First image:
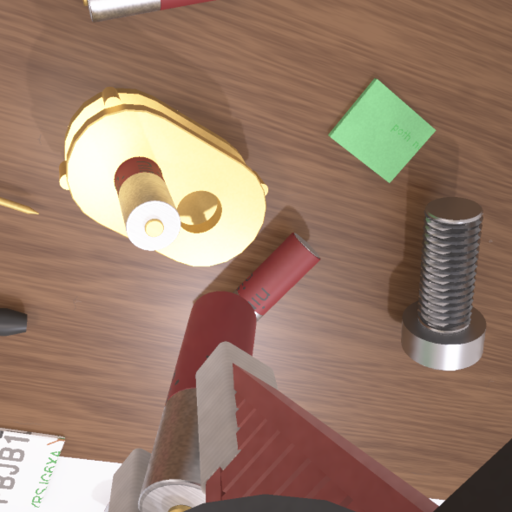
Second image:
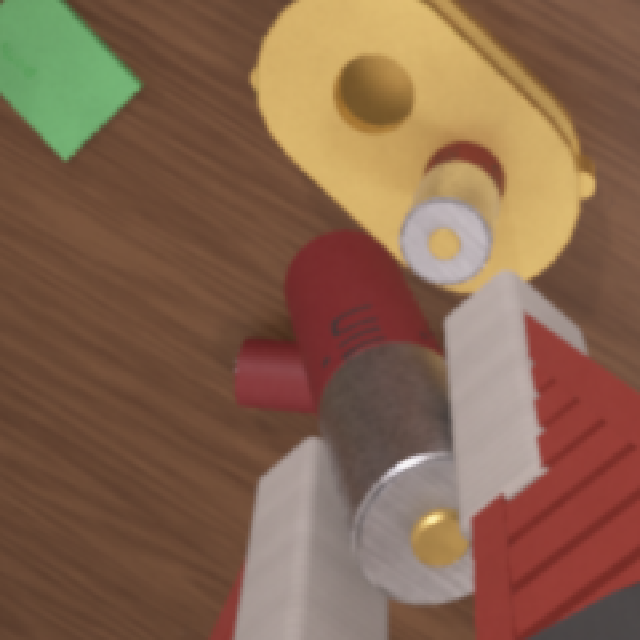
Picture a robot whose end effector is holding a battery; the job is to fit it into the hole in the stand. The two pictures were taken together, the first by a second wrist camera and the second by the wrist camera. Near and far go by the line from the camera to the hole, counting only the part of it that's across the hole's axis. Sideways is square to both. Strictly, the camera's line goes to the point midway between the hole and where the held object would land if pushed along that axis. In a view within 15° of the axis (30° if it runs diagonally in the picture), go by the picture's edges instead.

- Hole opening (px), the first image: (199, 212)
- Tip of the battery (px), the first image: (223, 317)
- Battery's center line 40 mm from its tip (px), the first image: (194, 462)
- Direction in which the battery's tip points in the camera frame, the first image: [0.17, -0.50, 0.85]
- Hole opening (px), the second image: (373, 94)
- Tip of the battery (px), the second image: (341, 283)
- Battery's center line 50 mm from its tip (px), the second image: (439, 532)
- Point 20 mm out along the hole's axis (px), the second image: (352, 122)
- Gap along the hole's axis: 67.0 mm
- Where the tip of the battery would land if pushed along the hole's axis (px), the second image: (415, 140)
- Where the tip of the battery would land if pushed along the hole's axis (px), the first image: (171, 194)
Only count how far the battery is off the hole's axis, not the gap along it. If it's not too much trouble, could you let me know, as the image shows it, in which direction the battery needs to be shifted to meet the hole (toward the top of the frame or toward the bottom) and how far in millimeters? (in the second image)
Toward the top of the frame, 8.2 mm
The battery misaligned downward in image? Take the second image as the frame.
Yes
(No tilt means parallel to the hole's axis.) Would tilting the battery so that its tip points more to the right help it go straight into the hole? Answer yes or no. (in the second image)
yes
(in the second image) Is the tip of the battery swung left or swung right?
It's swung left.
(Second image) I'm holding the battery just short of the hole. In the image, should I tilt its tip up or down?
Down
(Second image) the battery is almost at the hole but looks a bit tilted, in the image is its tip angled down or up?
its tip is angled up.
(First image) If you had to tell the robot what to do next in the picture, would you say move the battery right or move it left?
I'd say move it right.
